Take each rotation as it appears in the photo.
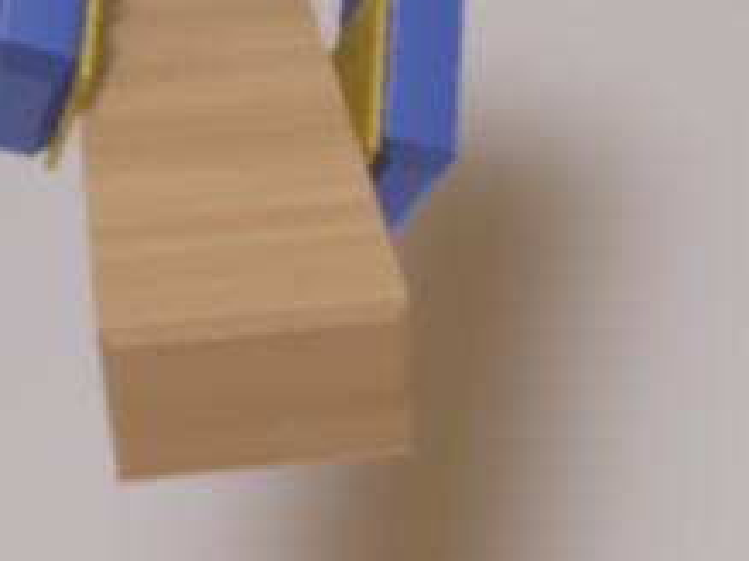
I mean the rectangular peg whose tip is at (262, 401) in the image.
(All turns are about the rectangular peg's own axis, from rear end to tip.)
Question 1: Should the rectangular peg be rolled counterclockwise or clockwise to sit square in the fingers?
clockwise

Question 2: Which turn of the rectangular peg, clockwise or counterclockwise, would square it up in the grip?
clockwise
